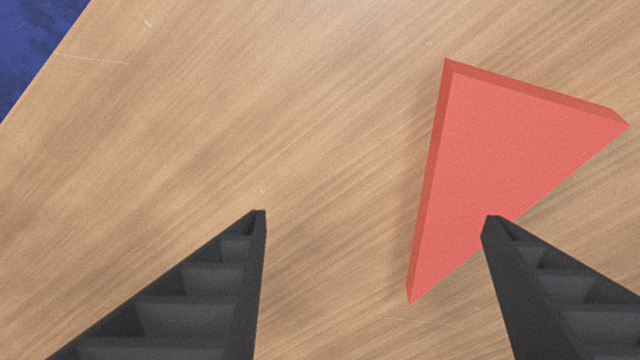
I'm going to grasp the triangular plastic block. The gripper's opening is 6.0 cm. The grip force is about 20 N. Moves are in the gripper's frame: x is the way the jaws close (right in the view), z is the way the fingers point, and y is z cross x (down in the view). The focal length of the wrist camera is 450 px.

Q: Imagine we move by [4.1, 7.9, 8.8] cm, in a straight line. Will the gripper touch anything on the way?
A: Yes.

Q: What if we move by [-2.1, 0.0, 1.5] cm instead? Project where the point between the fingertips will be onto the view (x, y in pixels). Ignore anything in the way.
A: [300, 189]

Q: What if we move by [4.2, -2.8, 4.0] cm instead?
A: [506, 73]

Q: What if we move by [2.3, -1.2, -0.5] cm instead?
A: [472, 205]

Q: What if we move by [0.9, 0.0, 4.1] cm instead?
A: [388, 144]

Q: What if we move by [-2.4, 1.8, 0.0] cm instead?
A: [290, 265]

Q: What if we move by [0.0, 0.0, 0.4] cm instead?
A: [374, 213]
